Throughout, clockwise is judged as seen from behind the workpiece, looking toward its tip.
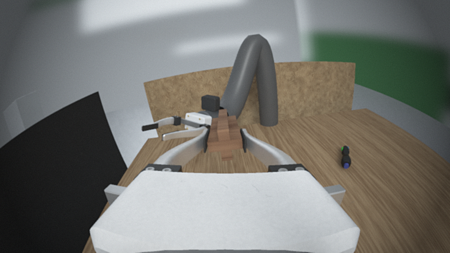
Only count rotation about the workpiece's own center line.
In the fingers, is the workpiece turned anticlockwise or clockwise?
Anticlockwise

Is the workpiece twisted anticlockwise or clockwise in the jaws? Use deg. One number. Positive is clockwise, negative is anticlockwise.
-7
